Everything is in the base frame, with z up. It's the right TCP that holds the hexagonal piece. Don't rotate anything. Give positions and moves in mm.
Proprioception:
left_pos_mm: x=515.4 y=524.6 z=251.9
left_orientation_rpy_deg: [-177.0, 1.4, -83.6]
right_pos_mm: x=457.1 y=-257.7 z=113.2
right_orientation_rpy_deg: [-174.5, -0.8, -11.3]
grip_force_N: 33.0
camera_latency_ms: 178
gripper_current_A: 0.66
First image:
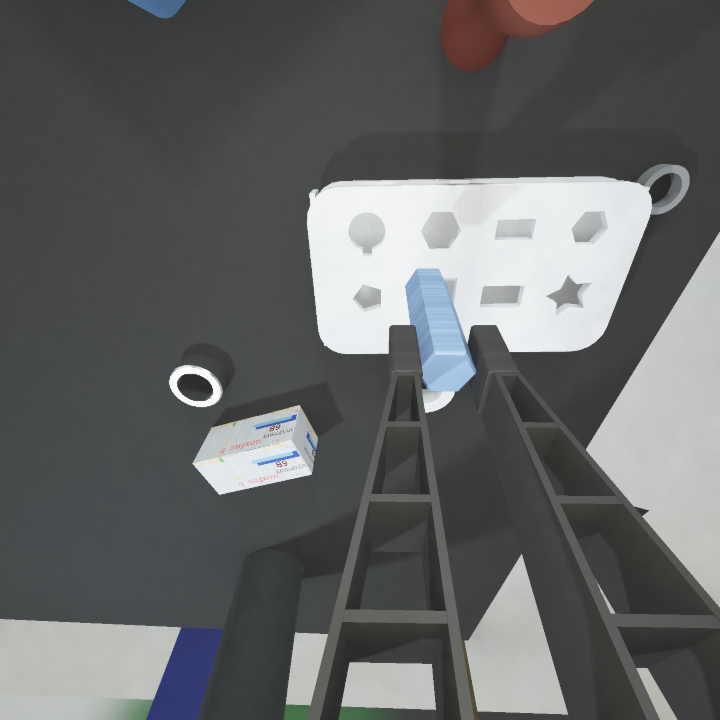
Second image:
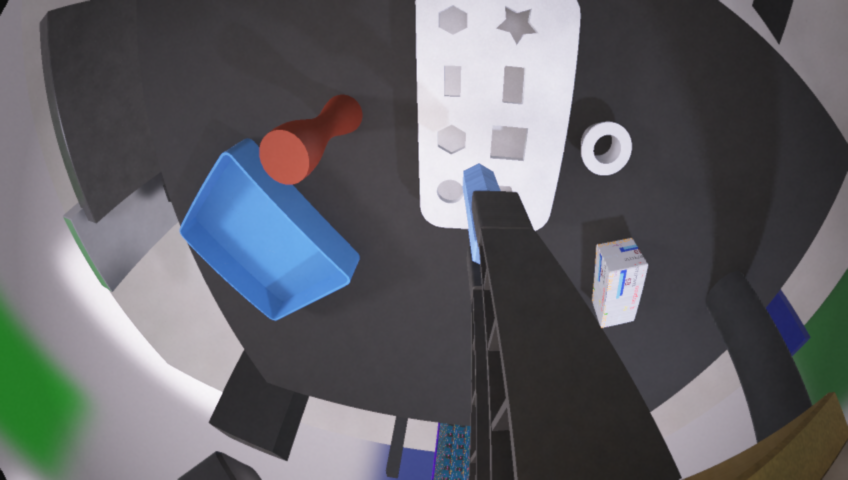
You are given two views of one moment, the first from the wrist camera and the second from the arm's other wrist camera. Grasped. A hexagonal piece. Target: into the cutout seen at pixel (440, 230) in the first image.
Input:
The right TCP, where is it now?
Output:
x=457.1 y=-257.7 z=113.2

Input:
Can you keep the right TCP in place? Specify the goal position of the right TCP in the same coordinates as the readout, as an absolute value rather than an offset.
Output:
x=457.1 y=-257.7 z=113.2

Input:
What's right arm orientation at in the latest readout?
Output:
[-174.5, -0.8, -11.3]
